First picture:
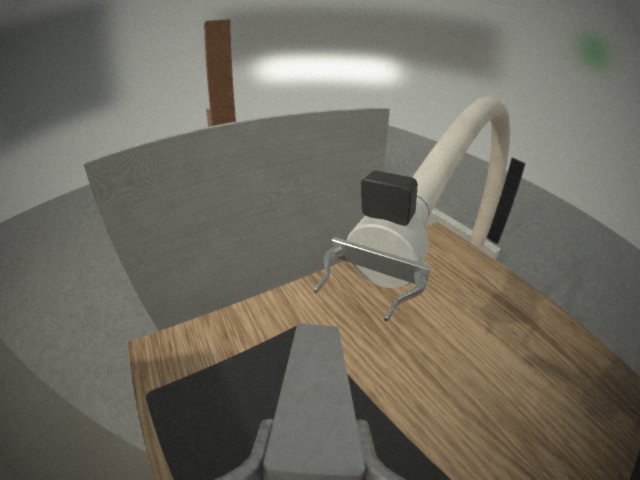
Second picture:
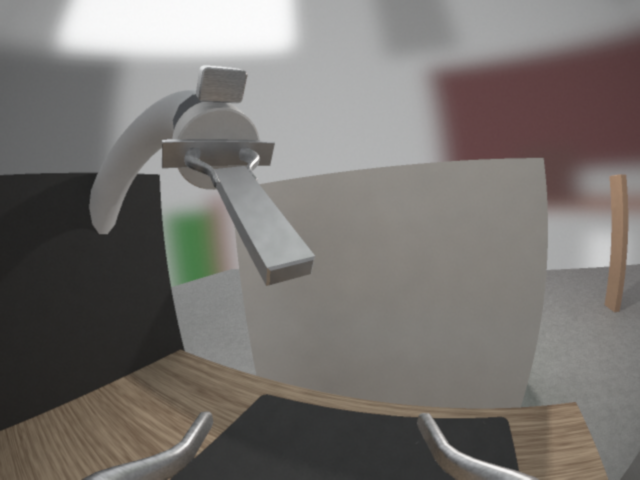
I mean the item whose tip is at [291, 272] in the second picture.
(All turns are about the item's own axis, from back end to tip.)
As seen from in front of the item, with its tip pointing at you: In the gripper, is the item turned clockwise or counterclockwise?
counterclockwise
